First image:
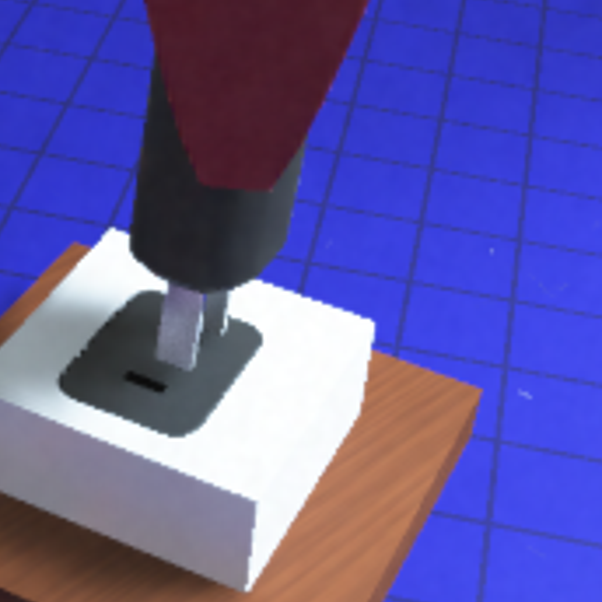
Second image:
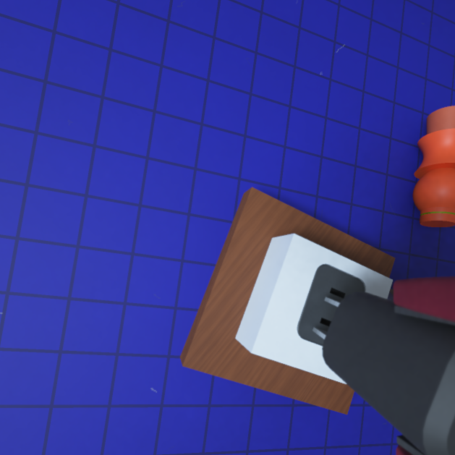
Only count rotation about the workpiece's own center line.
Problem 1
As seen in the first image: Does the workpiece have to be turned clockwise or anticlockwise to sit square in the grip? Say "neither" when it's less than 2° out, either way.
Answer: anticlockwise
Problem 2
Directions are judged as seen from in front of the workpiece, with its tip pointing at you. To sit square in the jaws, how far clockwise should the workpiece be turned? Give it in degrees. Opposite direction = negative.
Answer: 21
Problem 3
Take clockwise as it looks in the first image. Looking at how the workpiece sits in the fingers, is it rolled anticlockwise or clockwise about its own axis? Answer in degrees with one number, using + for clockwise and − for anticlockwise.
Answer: 21
